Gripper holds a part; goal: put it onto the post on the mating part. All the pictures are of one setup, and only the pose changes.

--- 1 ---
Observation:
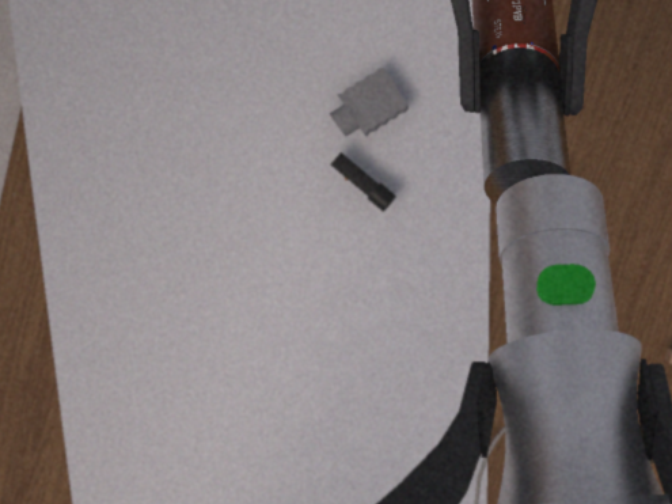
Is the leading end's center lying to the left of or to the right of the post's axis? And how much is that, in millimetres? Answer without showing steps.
Right, 4.9 mm
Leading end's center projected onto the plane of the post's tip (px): x=548, y=189

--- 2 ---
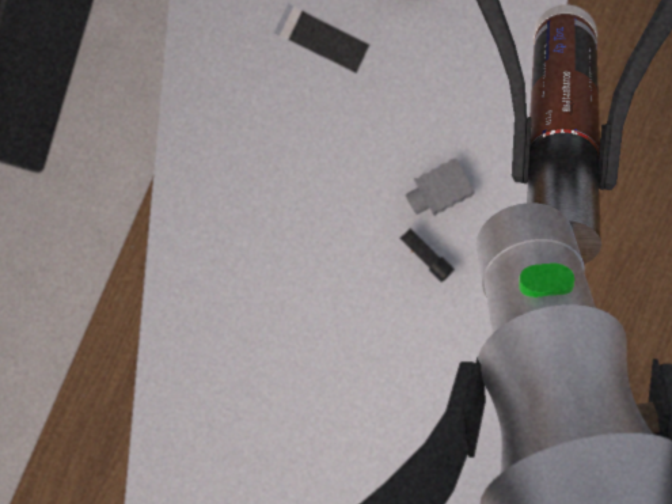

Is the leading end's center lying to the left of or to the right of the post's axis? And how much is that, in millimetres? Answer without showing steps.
Left, 10.3 mm
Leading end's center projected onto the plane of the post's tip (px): x=525, y=231

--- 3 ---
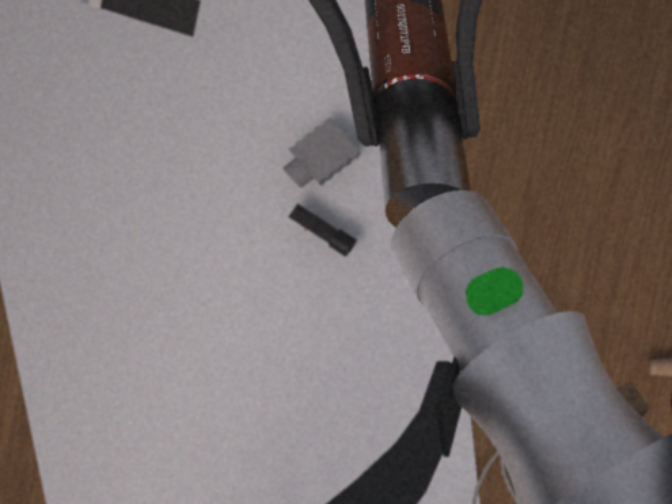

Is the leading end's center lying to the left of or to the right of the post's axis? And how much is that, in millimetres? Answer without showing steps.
Right, 2.1 mm
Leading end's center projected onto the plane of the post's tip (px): x=438, y=209

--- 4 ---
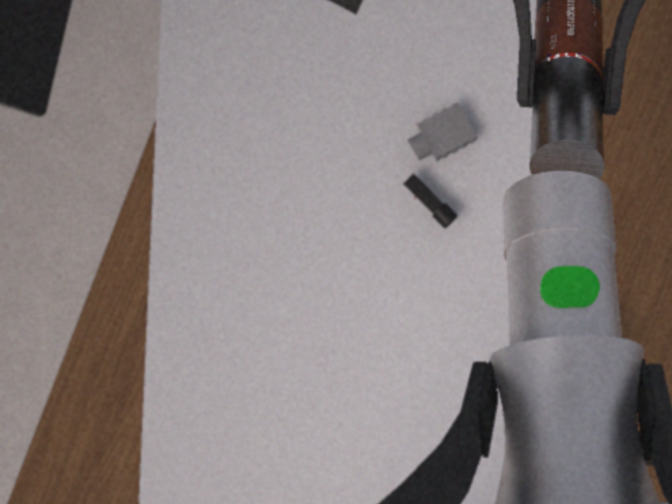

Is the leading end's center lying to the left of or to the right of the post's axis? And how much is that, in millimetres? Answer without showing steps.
Left, 2.4 mm
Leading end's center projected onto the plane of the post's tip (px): x=558, y=122

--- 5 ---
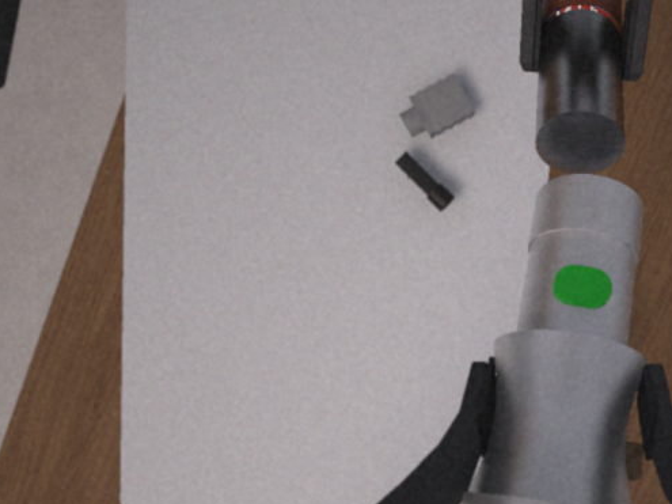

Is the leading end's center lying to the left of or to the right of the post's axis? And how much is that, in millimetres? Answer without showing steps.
Right, 2.2 mm
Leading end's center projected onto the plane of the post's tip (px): x=589, y=168

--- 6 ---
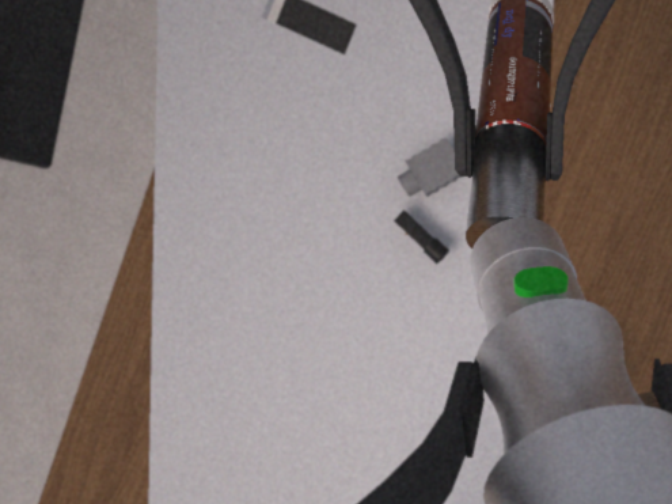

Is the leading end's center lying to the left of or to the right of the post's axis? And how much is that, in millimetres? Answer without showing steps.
Right, 4.0 mm
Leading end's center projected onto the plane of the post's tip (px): x=518, y=241
